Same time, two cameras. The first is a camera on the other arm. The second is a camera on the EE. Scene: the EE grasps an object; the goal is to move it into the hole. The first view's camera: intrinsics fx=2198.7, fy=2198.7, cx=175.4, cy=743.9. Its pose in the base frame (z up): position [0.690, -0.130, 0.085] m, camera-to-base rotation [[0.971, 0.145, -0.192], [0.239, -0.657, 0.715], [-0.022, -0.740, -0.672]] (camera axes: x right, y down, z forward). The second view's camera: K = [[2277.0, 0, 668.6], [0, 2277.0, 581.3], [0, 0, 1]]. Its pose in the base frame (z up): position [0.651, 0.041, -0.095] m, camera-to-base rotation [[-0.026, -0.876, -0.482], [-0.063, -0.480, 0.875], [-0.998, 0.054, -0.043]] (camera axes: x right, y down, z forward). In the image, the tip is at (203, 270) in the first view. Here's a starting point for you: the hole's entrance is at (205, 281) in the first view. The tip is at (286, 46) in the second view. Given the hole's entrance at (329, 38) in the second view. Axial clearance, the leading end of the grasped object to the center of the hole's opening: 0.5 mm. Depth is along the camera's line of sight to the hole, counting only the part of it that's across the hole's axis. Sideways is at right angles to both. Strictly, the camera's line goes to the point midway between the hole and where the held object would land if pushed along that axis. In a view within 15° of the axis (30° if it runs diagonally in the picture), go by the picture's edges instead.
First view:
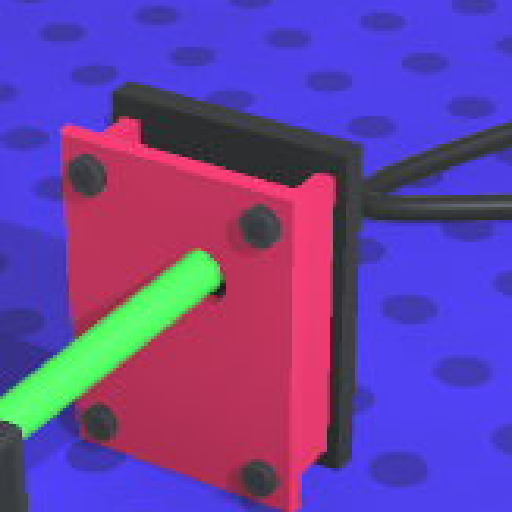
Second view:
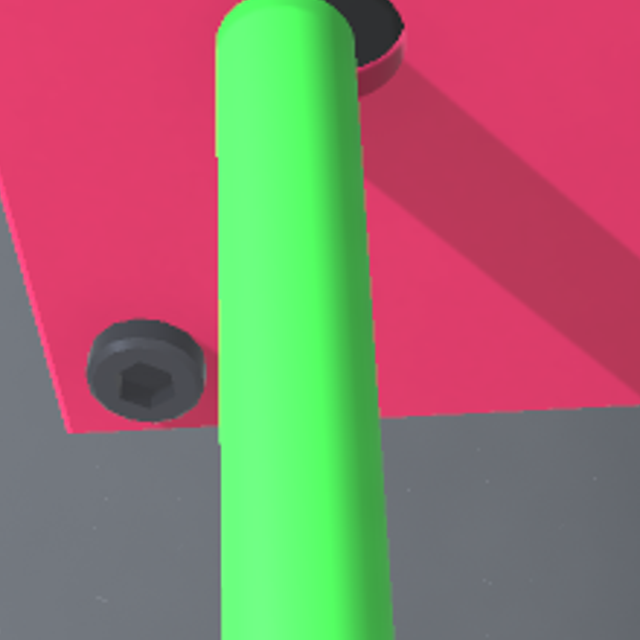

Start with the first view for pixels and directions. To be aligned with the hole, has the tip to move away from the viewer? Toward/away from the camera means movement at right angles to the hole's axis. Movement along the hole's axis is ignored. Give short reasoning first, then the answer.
The first view: tip at (203, 270), hole at (205, 281)
The second view: tip at (286, 46), hole at (329, 38)
Let g be the gap along the axis, d the offset away from the first view's camera, and s the offset downward in the first view
s ≈ -1.5 mm
In the first view it looks -0.8 mm out along the axis: 0.69 g + 0.72 d = -0.8
In the second view it looks -2.1 mm across the axis (right is positive): 0.83 d + 0.56 s = -2.1
Solving: g = 0.4 mm, d = -1.5 mm
=> Yes

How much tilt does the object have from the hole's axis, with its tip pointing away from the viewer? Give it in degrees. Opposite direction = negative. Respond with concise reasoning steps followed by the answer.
If it were straight, the object would be seen about 44° from end-on
It's seen about 49° from end-on
Its tail end leans 49 - 44 = 5° away from the viewer, so its tip points toward the viewer
=> -5

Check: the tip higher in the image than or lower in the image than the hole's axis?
Higher
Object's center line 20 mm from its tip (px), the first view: (119, 335)
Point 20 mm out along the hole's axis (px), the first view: (130, 343)
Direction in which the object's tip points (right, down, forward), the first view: [0.61, -0.58, 0.54]
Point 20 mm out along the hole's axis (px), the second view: (315, 313)
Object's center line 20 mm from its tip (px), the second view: (297, 349)
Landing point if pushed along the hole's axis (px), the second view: (286, 40)
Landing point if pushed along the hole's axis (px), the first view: (204, 269)
